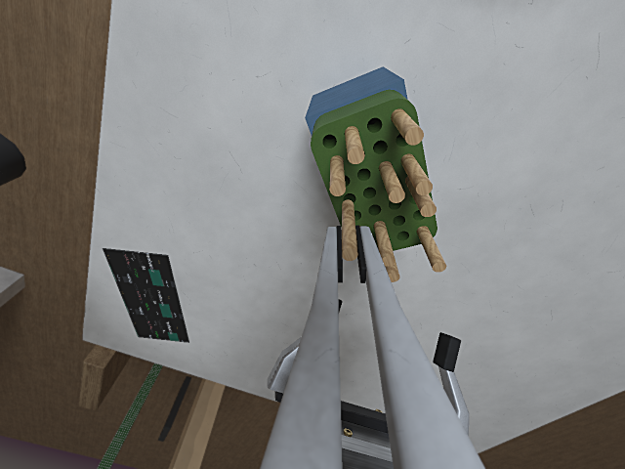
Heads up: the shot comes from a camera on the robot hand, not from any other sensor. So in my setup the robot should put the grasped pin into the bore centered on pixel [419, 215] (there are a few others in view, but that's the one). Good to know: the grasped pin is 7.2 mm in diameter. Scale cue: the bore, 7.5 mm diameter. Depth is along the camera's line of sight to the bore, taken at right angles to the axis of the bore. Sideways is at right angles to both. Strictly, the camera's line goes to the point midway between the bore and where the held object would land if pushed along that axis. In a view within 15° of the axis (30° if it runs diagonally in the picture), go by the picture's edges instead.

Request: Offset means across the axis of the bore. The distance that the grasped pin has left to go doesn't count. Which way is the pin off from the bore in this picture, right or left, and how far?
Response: Left, 38.4 mm

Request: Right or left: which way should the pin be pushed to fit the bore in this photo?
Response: It should be pushed to the right.

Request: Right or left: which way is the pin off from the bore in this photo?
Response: It's off to the left.

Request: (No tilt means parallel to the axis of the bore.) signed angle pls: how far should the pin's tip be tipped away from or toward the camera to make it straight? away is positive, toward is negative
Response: -3.1°

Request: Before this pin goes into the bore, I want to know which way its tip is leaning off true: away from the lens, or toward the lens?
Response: Away from the lens

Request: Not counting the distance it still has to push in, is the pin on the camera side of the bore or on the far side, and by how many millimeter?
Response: On the camera side, 21.0 mm.

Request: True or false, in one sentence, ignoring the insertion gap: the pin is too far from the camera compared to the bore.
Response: False, it is not too far from the camera.
